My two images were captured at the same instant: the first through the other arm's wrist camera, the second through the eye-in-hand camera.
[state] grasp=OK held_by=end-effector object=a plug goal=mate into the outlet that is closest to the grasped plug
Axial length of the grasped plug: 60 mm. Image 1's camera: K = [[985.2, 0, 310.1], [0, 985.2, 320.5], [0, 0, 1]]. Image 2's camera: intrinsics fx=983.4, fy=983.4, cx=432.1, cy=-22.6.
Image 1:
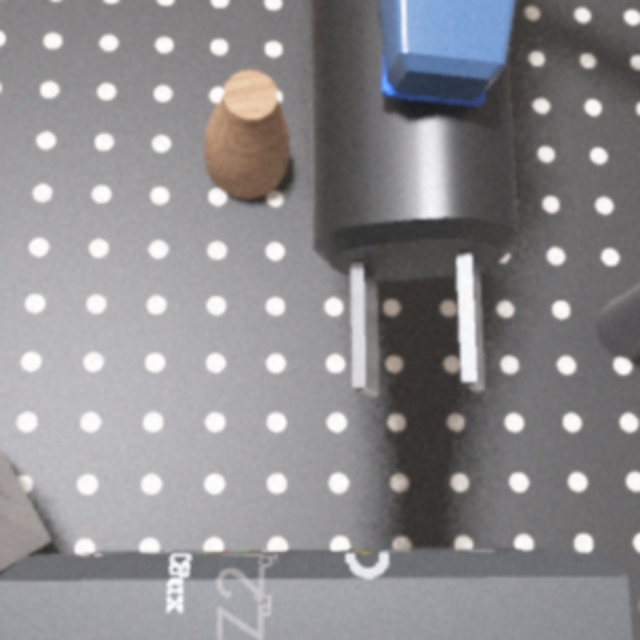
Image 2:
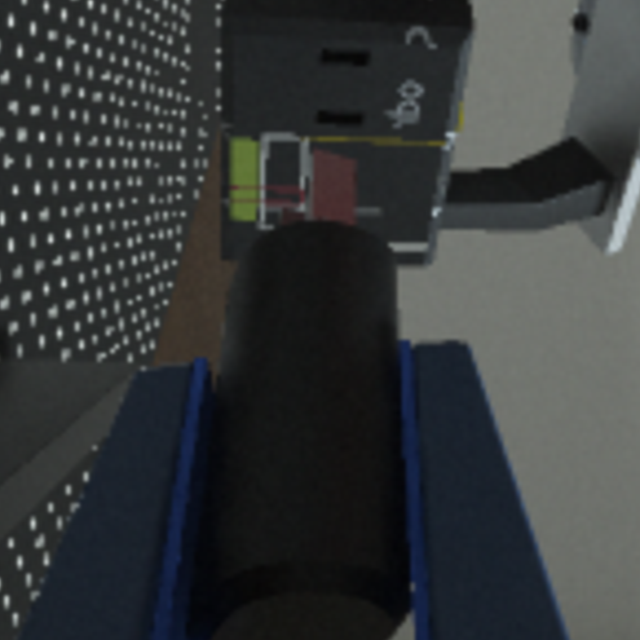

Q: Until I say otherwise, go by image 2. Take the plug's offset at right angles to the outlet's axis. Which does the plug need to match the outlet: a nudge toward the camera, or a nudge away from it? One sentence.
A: It needs a nudge toward the camera.
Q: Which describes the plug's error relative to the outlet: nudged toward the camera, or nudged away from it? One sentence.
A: It's nudged away from the camera.
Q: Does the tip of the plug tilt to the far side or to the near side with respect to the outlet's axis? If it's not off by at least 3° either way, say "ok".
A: ok
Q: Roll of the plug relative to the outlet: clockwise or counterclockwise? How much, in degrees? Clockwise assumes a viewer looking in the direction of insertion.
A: Clockwise, 18°
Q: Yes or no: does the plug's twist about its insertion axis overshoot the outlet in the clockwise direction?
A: Yes
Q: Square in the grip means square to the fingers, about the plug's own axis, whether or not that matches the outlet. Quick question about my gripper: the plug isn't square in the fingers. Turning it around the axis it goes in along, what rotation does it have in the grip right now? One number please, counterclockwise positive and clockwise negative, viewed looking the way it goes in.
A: -27°
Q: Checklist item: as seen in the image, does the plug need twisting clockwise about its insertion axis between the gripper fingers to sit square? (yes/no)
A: No
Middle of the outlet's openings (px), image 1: (459, 550)
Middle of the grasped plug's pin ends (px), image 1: (419, 391)
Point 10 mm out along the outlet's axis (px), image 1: (455, 457)
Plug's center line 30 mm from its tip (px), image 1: (411, 148)
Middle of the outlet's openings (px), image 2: (342, 88)
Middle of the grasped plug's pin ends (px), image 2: (316, 185)
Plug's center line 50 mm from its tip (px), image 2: (302, 538)
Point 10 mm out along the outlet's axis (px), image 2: (342, 131)
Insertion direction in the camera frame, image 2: [-0.07, -0.56, 0.83]
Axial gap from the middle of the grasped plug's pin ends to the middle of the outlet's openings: 18.0 mm
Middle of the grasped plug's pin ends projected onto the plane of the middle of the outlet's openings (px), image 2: (319, 103)
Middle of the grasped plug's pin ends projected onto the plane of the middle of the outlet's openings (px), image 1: (424, 550)
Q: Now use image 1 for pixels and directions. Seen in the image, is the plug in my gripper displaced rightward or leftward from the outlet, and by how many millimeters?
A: Leftward, 3.8 mm
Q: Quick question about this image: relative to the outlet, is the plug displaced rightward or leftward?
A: It's displaced leftward.
